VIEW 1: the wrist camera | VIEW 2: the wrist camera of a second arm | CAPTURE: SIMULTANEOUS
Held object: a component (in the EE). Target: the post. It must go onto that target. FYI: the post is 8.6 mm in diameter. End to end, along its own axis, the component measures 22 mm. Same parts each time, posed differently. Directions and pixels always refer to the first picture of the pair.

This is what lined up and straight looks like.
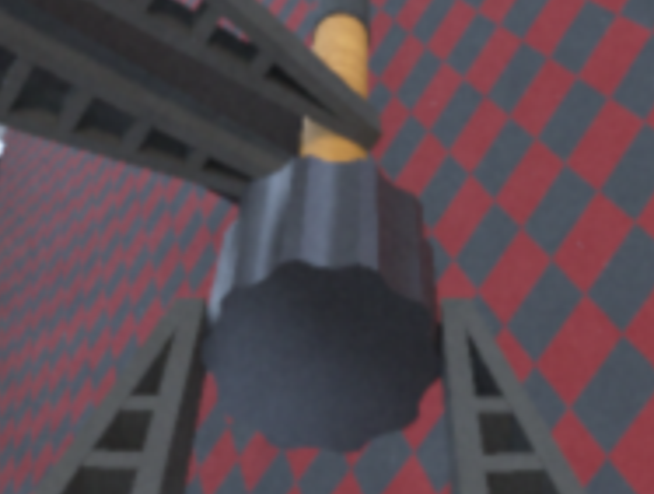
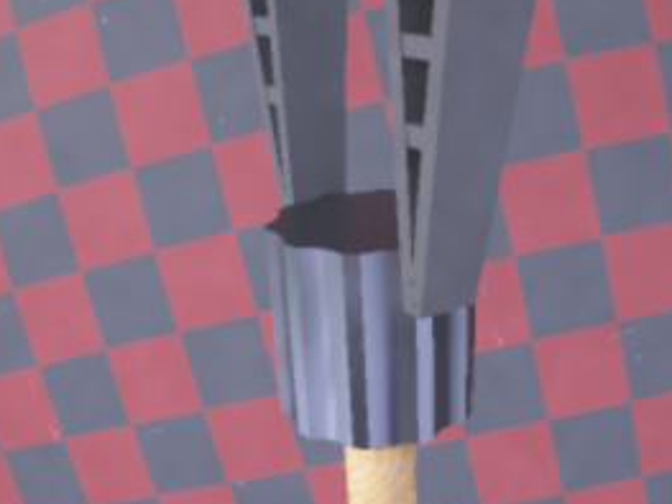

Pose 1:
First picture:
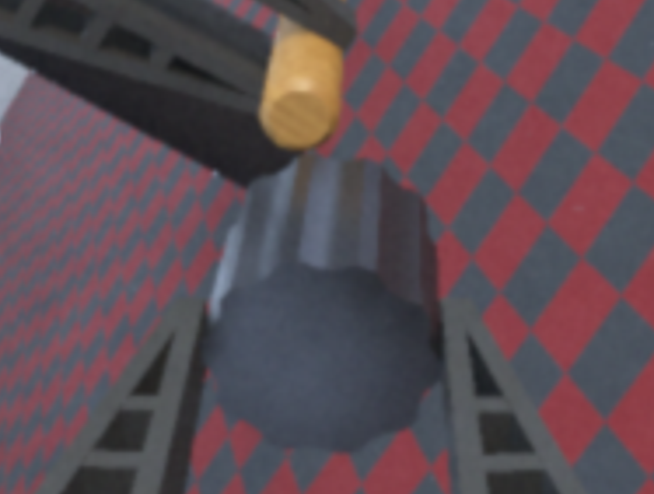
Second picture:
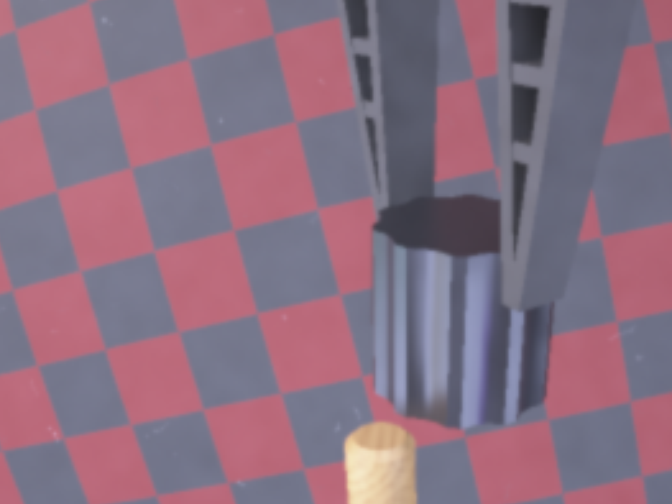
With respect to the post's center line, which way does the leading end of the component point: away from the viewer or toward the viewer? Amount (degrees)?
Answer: 1° toward
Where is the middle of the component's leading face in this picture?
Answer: (333, 245)
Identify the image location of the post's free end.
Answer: (299, 118)
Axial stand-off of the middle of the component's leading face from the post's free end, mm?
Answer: 1.3 mm

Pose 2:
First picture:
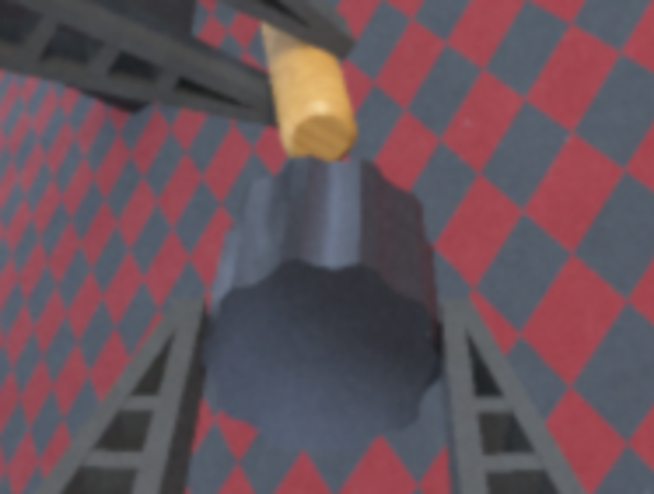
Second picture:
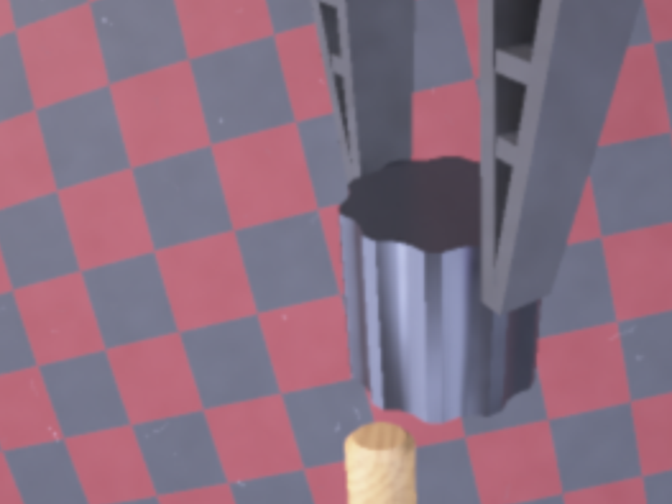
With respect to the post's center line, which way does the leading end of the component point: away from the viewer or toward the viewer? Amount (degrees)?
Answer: 7° away
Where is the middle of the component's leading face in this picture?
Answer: (328, 247)
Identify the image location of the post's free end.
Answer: (320, 139)
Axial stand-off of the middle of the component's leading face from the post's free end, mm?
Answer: 7.6 mm
